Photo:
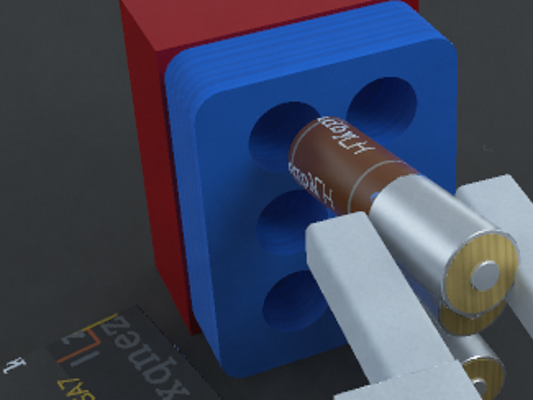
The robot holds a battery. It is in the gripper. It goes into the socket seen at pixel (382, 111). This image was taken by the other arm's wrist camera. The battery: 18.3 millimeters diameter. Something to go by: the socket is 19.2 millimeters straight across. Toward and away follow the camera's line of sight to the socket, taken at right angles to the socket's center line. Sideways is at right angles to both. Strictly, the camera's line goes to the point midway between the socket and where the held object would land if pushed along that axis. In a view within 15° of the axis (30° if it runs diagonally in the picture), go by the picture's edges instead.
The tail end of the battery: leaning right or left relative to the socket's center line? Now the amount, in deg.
right, 8°
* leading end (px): (322, 152)
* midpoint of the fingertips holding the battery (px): (408, 215)
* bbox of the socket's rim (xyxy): [346, 77, 416, 146]
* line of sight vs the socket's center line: 40°
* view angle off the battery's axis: 36°
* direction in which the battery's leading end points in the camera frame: [-0.46, -0.31, 0.83]
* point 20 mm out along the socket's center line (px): (419, 152)
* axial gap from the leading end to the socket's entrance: 9.1 mm
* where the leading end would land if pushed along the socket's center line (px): (307, 133)
